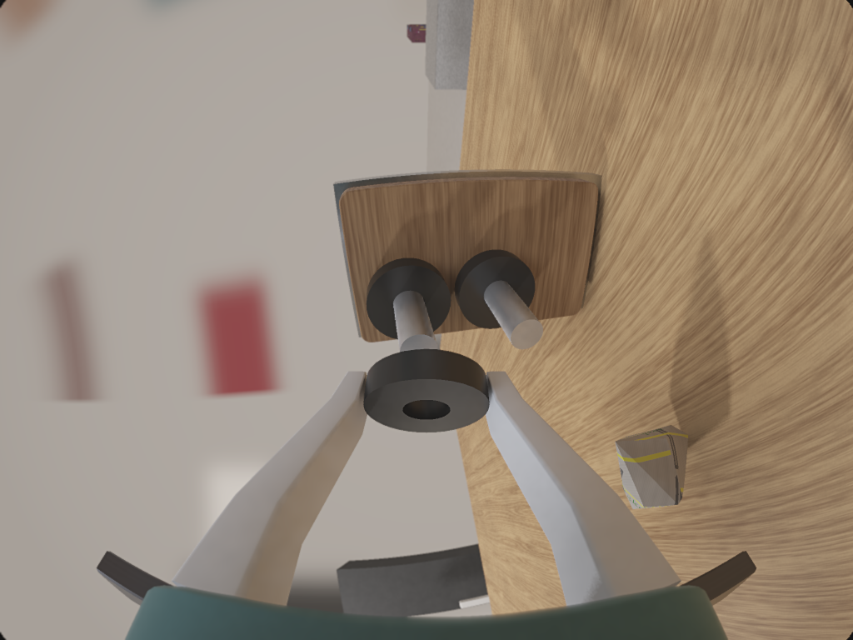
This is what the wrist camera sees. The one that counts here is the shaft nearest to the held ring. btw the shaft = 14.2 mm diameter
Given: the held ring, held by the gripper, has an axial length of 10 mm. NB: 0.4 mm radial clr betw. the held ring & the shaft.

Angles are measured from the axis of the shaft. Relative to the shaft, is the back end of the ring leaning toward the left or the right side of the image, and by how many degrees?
Toward the left side, 11 degrees

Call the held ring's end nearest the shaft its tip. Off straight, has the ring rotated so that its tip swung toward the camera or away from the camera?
Toward the camera
